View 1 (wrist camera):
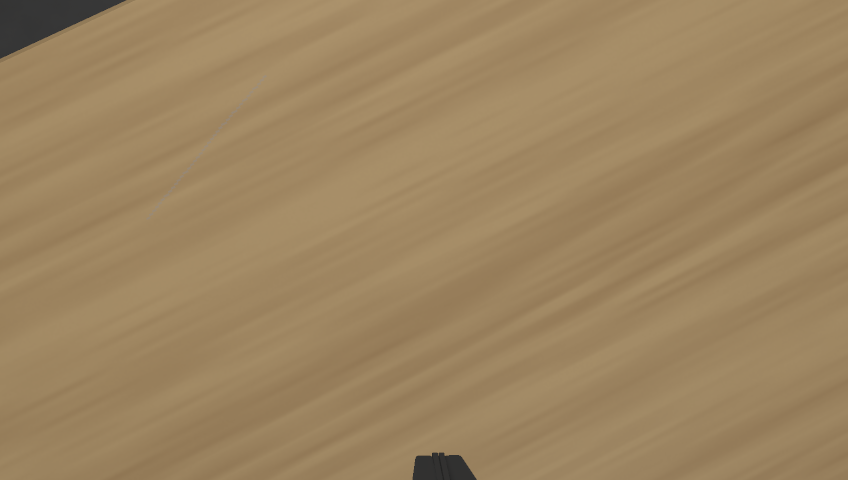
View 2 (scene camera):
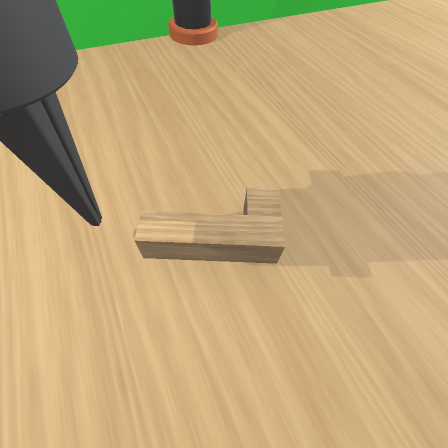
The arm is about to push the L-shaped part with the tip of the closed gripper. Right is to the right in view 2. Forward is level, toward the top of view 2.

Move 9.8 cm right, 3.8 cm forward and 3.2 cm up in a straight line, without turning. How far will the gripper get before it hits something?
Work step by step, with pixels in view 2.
Path of the gripper's tip: [97, 221] to [210, 166]
Height above the table: 2.4 cm to 5.6 cm
Nothing is in the way.
Answer: All the way
